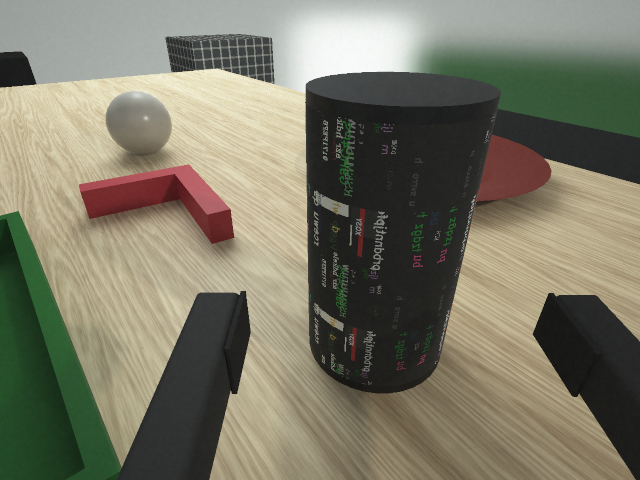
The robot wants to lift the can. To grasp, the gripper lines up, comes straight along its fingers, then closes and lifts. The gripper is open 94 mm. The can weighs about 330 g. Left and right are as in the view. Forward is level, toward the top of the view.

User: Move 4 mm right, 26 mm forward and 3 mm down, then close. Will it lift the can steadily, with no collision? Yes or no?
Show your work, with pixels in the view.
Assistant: Open fingertips: [270, 272] and [515, 273]
Their height above the table: 58 mm
Way in: clear.
The fingers overlap it by 10 mm from their tips.
They meet a corner or a slope.
That's too steep for friction to hold.
Answer: No
